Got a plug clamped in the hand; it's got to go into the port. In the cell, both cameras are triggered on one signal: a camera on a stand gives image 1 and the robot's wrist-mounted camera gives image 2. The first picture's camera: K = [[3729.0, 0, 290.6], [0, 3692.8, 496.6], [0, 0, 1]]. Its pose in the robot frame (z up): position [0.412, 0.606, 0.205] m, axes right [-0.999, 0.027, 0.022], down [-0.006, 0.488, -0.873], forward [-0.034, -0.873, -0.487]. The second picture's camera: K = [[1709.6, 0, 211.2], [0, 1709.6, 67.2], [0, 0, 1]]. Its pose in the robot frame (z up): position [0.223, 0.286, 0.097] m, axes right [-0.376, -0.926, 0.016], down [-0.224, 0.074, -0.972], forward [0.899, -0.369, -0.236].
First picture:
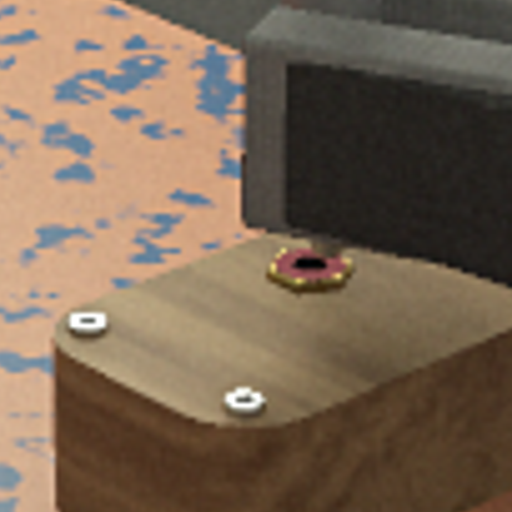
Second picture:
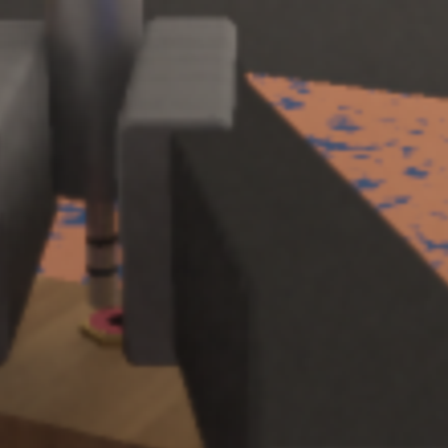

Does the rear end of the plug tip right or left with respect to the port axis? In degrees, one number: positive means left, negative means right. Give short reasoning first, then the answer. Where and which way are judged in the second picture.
Tip at [103, 307]
30 mm back along its center line: [94, 46]
If it were straight, that would be at [103, 46]
The difference has a component of 9.1 px left
At about 9.28 px/mm, that's 9.1 / 9.28 = 1.0 mm
Its rear end leans asin(1.0 / 30) = 2° that way, so its tip points right
=> 2
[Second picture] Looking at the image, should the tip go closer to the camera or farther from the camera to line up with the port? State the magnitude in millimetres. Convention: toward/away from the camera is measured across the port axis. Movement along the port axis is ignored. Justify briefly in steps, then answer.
The second picture: tip at [103, 307], port at [124, 320]
The first picture: tip at [327, 254], port at [310, 264]
Let g be the gap along the axis, d the offset away from the second picture's camera, and s the offset to the right in the second picture
s ≈ -2.3 mm
In the second picture it looks 1.5 mm out along the axis: 0.93 g + 0.38 d = 1.5
In the first picture it looks 1.9 mm across the axis (right is positive): -0.96 d + 0.28 s = 1.9
Solving: g = 2.7 mm, d = -2.7 mm
=> 2.7 mm farther
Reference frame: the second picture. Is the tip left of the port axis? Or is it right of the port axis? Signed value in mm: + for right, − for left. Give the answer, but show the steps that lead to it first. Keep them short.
Tip at [103, 307], port at [124, 320]
Gap along the axis ≈ 2.7 mm
Pushed straight in, it lands at [103, 330]
Its miss has a component of 20.6 px left
Scale that way ≈ 8.84 px/mm
Offset = 20.6 / 8.84 = 2.3 mm
=> -2.3
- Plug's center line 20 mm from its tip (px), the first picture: [330, 92]
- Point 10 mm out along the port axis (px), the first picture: [312, 184]
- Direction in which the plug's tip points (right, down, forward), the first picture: [-0.01, 0.86, 0.51]
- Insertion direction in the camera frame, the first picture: [-0.02, 0.87, 0.49]
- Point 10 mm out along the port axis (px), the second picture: [124, 237]
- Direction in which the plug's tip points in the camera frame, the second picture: [0.02, 0.97, 0.24]
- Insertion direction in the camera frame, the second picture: [-0.02, 0.97, 0.24]
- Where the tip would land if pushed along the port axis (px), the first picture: [326, 276]
